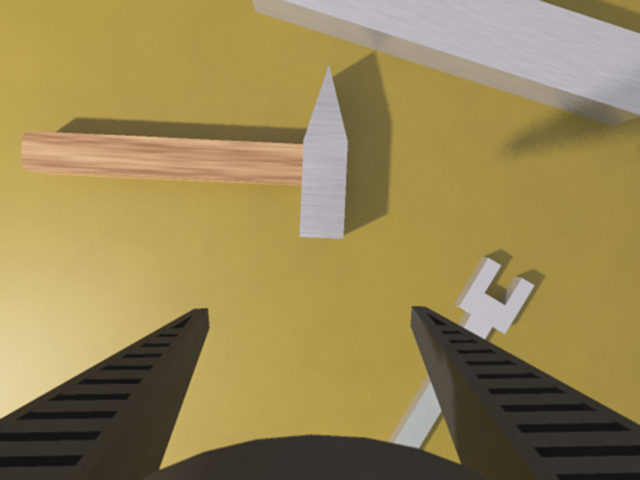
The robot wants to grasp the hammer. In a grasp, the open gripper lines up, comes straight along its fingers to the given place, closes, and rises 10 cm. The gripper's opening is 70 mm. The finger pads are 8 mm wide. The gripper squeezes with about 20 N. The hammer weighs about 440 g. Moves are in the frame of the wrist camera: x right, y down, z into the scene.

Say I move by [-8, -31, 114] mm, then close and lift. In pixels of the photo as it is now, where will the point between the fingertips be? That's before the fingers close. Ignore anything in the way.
[302, 233]

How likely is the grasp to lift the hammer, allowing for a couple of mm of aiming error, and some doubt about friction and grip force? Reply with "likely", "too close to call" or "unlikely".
too close to call
